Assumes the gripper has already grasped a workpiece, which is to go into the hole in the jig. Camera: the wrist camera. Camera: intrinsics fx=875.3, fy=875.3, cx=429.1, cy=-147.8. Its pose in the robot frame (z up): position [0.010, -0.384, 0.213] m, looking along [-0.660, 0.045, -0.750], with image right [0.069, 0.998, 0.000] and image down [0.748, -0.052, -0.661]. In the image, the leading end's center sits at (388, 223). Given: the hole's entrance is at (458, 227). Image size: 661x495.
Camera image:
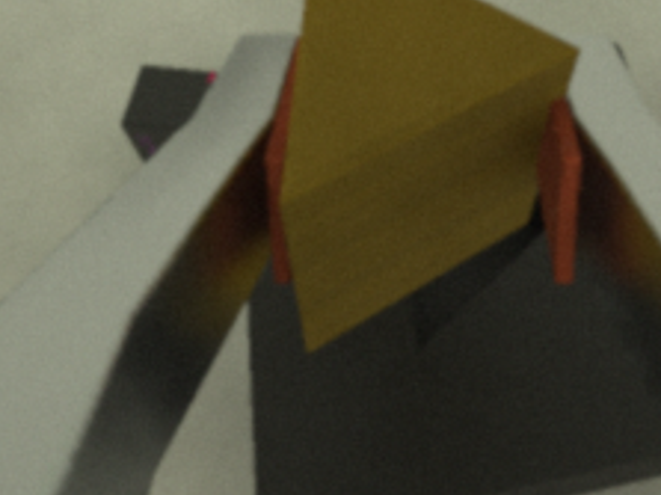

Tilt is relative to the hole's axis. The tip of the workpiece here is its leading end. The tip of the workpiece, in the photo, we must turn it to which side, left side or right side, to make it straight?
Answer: right
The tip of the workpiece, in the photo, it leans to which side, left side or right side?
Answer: left
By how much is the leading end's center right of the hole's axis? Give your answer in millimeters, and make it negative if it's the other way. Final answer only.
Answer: -12.9
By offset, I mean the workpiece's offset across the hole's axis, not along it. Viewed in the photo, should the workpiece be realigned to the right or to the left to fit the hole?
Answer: Right
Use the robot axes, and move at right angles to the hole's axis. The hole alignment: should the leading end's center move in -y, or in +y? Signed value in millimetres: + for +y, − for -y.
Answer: 13.5
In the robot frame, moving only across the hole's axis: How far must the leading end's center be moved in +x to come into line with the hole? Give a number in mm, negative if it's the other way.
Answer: -8.4
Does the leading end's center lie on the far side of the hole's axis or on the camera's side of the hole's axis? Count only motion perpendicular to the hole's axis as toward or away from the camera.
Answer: Camera's side
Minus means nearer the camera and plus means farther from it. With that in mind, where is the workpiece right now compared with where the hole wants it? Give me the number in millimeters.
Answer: -9.1 mm
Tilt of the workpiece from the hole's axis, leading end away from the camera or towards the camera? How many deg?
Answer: 3.2° towards
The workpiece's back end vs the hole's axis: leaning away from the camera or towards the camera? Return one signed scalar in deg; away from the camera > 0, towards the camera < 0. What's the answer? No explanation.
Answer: 3.2
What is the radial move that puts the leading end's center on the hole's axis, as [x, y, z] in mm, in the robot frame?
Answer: [-8.4, 13.5, 0.0]
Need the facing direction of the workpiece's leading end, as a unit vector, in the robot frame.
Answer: [0.05, -0.05, -1.00]
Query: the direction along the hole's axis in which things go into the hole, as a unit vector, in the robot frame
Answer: [0.00, 0.00, -1.00]
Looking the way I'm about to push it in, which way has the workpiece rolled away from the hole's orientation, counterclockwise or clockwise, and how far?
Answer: Clockwise, 10.5°.
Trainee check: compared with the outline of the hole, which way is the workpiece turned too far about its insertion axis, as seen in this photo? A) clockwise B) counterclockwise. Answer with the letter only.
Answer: A
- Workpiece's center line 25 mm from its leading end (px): (390, 156)
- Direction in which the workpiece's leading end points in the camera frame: [-0.04, 0.70, 0.71]
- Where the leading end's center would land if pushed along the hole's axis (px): (394, 276)
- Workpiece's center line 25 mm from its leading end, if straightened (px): (383, 165)
